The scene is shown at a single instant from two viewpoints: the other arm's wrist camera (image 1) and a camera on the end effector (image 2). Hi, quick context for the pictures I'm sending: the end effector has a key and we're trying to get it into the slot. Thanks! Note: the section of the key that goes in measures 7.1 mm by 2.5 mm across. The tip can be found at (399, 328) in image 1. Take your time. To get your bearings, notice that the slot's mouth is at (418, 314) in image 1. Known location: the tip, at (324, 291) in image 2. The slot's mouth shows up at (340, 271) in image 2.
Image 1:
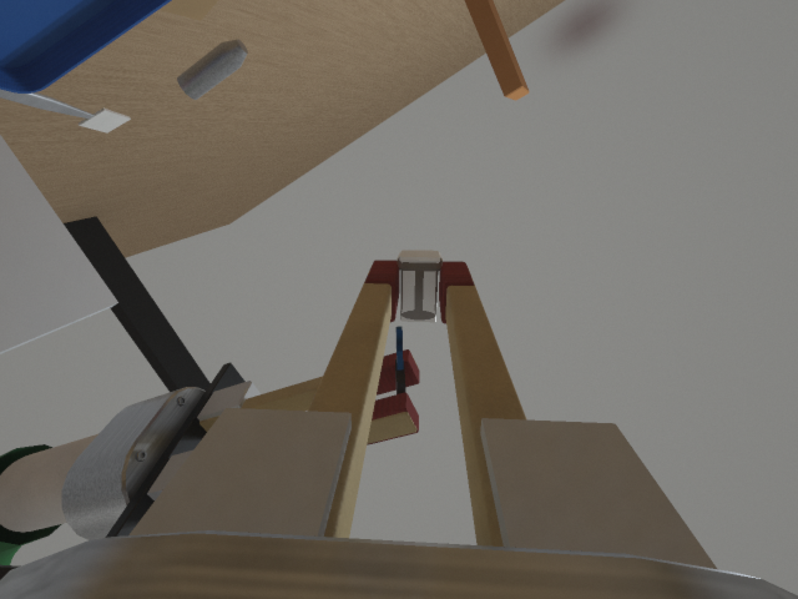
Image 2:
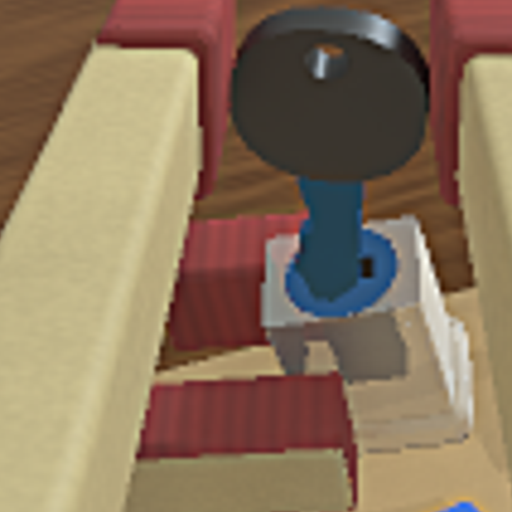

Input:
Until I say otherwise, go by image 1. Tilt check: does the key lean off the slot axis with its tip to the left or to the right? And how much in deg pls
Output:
left, 1°
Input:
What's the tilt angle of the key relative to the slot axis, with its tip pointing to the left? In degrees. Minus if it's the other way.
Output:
1
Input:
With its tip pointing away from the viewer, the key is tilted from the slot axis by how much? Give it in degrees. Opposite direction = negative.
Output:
-15
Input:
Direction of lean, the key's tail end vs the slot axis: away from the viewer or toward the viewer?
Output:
away
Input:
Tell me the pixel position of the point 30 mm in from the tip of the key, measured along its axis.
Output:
(400, 386)
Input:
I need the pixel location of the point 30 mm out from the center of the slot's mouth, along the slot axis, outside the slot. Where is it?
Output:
(416, 385)
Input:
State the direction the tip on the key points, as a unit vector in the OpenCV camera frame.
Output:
[-0.02, -0.87, -0.49]
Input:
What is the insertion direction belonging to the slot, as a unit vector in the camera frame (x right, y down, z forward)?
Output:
[0.01, -0.97, -0.25]
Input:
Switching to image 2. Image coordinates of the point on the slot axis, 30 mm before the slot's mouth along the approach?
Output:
(269, 76)
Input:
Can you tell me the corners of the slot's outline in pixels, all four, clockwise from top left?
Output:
(307, 265), (374, 255), (374, 277), (306, 287)
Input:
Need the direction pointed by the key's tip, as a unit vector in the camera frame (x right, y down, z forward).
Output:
[0.01, 0.76, 0.65]
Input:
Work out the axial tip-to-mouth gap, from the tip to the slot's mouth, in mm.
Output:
6 mm
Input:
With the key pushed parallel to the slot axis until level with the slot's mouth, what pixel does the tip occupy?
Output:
(337, 324)
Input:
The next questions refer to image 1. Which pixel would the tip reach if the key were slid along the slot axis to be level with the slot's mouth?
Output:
(399, 314)
